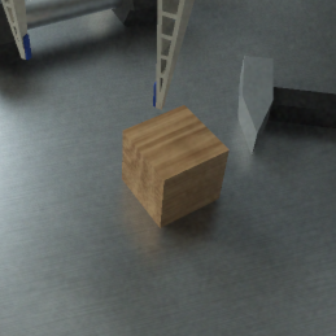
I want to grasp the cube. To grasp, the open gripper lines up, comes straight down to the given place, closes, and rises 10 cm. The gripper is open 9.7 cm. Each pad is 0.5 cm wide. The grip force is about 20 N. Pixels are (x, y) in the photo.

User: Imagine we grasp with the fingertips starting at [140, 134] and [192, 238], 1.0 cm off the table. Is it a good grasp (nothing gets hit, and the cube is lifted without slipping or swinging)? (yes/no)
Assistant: yes
